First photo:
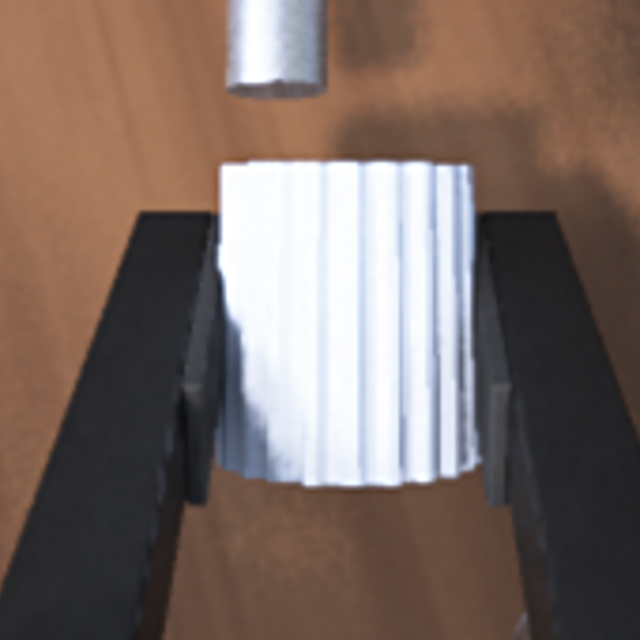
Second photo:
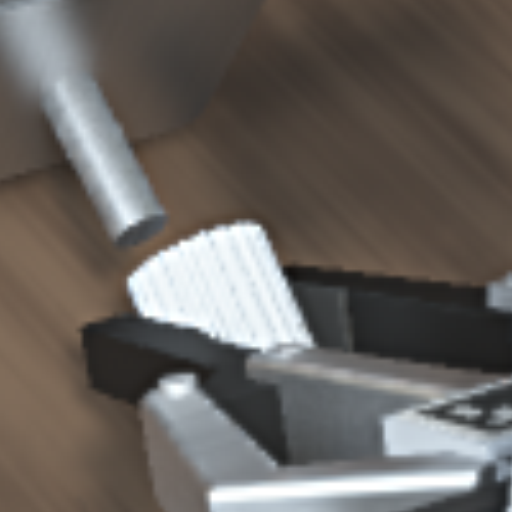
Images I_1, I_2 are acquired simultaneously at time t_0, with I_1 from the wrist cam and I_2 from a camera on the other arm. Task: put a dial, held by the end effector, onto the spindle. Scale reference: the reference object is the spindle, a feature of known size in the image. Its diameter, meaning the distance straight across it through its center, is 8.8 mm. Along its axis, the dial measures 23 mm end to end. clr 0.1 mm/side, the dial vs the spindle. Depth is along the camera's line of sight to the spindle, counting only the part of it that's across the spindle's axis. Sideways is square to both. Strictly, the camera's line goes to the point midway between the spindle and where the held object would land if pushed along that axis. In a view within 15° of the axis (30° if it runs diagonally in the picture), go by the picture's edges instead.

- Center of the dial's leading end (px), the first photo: (347, 166)
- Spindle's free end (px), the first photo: (277, 90)
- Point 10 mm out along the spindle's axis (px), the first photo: (276, 209)
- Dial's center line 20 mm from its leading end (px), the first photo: (347, 419)
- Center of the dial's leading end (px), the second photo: (193, 257)
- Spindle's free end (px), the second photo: (140, 231)
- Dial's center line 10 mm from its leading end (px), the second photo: (219, 315)
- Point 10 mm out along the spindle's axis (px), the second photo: (168, 285)
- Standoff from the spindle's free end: 7 mm
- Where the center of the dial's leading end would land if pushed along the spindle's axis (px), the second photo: (175, 222)
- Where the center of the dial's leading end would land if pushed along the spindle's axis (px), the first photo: (346, 90)

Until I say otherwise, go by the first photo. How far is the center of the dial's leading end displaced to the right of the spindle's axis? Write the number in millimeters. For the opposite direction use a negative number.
6

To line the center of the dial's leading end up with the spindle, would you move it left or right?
Left

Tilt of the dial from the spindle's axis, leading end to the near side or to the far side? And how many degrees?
Near side, 7°

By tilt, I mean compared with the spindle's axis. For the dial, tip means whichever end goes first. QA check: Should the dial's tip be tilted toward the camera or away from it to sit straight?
The tip should be tilted 7° away from the camera.

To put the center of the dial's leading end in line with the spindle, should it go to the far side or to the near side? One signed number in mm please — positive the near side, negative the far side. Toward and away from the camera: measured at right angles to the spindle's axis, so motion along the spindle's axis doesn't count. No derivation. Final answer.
0
